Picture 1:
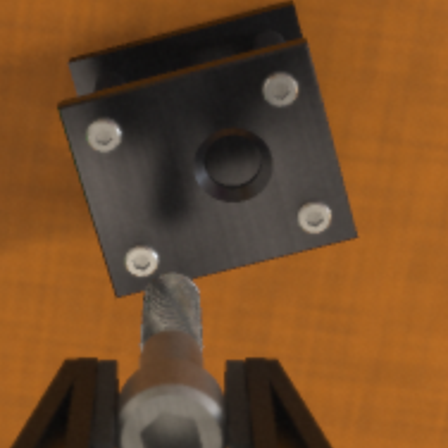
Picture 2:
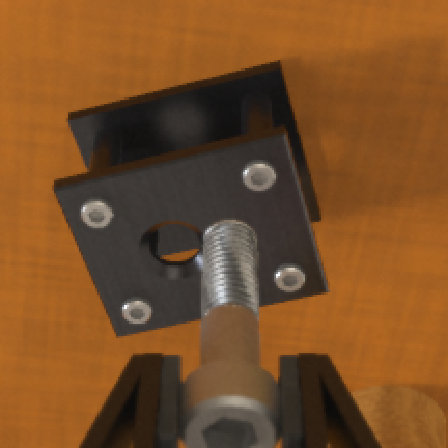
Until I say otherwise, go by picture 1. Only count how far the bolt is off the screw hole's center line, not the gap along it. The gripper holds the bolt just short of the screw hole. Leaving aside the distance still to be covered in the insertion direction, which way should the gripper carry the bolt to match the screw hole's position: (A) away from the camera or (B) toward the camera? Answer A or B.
B

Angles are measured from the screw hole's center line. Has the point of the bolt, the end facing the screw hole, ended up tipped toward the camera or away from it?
Away from it

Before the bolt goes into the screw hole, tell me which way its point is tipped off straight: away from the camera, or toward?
Away

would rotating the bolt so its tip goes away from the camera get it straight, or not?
no

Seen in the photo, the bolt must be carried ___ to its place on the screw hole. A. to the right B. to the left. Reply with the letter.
A

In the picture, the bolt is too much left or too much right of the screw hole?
Too much left

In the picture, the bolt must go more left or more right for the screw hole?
More right
